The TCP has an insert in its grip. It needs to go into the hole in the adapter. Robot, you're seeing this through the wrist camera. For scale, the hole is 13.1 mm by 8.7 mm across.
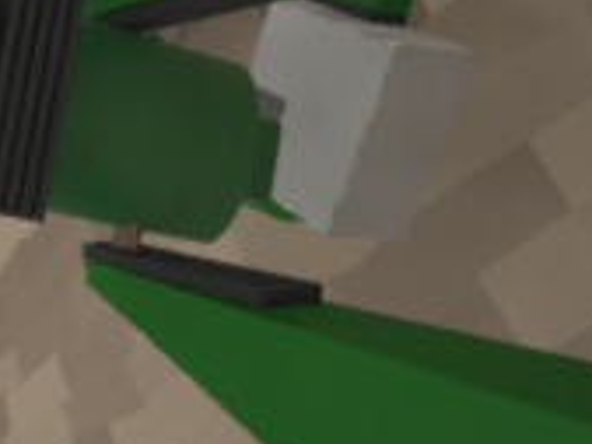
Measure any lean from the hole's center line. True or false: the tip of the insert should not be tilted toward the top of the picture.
False
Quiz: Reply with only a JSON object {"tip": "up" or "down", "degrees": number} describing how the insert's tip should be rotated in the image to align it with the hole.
{"tip": "up", "degrees": 9}
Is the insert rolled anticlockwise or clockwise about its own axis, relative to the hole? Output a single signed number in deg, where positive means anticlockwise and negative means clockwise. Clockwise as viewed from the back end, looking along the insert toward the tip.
23
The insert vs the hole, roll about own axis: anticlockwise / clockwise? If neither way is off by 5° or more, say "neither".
anticlockwise
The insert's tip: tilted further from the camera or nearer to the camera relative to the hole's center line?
further
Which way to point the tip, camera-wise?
Toward the camera.
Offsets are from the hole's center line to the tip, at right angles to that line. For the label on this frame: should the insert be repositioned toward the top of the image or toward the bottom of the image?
Top
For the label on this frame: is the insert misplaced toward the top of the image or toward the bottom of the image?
Bottom
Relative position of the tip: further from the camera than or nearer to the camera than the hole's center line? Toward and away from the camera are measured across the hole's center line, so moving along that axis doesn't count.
nearer
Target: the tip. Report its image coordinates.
(259, 162)
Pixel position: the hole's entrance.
(260, 126)
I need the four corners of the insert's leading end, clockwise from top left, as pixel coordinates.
(248, 126), (283, 126), (270, 200), (236, 197)
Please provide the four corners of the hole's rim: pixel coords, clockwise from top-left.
(256, 85), (287, 101), (264, 169), (235, 150)
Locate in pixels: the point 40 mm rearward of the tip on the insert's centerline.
(27, 105)
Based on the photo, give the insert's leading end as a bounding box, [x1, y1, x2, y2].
[236, 126, 283, 200]
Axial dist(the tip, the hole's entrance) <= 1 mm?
no
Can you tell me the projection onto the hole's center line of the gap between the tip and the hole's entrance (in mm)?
18.1 mm
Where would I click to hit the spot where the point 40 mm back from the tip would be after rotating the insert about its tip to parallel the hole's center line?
(15, 148)
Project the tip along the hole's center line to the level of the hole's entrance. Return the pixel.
(356, 168)
